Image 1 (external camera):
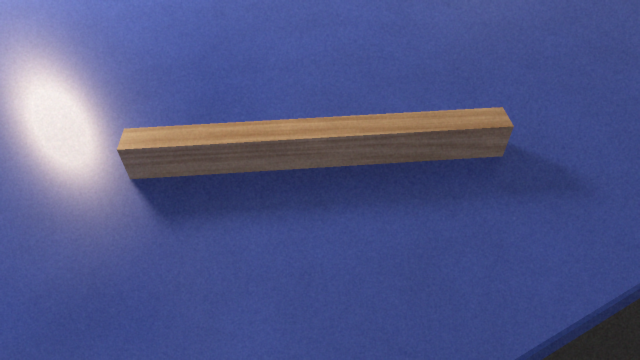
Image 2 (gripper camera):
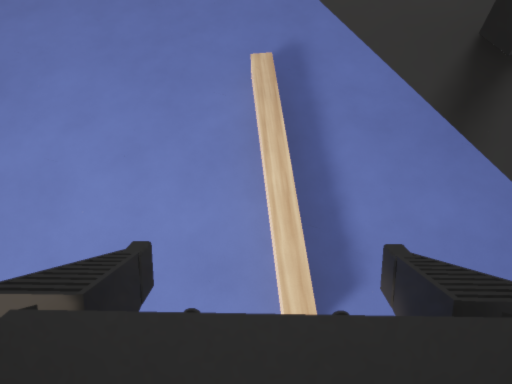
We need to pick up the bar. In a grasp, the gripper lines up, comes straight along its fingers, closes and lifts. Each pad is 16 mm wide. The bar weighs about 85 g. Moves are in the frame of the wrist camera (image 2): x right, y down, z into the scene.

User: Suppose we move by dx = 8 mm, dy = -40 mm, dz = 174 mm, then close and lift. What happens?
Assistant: It's held firmly, and lifts cleanly.

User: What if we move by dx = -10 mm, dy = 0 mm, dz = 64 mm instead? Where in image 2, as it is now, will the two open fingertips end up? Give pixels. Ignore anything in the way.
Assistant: [163, 243] and [325, 245]

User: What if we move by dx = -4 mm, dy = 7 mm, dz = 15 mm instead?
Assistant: [151, 275] and [359, 278]

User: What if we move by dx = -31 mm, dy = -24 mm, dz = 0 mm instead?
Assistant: [72, 201] and [299, 203]

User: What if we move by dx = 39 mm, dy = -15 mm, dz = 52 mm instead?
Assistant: [254, 216] and [425, 218]
